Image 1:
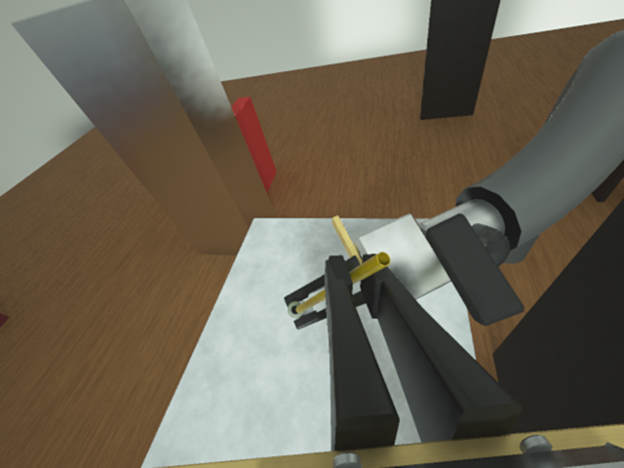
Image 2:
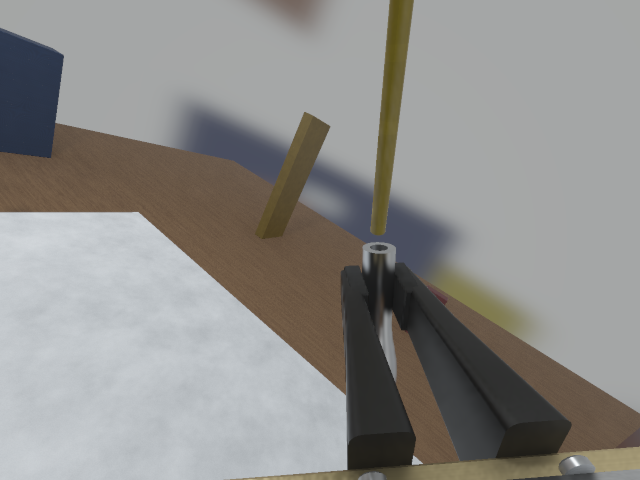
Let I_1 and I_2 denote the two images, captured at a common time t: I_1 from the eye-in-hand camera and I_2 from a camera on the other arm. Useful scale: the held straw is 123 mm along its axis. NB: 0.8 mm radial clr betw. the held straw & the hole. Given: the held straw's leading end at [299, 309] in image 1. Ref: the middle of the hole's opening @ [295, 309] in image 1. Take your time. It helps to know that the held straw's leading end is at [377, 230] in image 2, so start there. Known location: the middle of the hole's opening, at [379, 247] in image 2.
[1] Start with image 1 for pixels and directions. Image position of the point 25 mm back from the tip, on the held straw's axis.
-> [308, 304]
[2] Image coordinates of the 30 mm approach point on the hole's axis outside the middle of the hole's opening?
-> [290, 309]
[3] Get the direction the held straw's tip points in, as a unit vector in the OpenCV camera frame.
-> [-0.27, 0.38, 0.88]
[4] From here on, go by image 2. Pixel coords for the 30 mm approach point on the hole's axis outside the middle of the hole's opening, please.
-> [382, 165]
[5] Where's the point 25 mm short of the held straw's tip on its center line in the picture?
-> [384, 164]
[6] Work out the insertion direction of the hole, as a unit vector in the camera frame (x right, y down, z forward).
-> [0.03, 0.95, 0.32]
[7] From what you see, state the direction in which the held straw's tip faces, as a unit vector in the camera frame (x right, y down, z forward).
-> [0.04, 0.78, 0.62]
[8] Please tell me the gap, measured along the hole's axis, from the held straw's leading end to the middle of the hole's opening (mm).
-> 7.6
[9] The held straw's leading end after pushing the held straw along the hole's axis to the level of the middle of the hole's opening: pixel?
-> [377, 251]
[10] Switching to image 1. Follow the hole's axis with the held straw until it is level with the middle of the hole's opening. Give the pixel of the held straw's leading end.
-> [300, 309]
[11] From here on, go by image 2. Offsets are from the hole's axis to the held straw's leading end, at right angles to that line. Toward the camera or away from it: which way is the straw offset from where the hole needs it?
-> Toward
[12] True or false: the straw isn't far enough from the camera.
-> True
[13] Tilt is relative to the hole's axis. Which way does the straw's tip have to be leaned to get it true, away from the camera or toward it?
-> Toward
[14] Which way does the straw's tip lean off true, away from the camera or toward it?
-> Away
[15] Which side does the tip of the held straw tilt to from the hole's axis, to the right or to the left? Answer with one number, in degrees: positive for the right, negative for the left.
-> -3.2
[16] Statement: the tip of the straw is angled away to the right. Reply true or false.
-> false
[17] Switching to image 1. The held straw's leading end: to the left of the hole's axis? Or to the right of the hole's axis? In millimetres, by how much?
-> 3.8 mm right
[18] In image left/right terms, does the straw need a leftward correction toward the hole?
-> Yes
